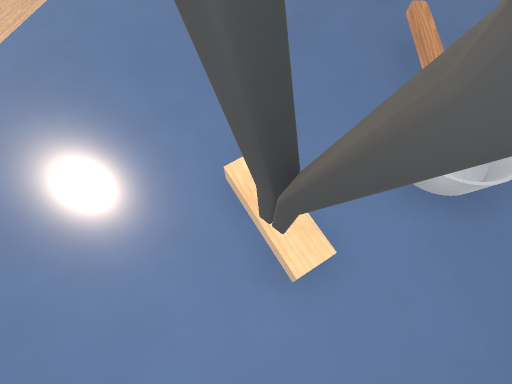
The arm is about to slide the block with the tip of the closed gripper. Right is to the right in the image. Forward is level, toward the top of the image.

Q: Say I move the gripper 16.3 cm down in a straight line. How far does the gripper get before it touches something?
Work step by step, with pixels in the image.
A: Path of the gripper's tip: [281, 211] to [265, 270]
Height above the table: 18.6 cm to 2.3 cm
Nothing is in the way.
Answer: All the way
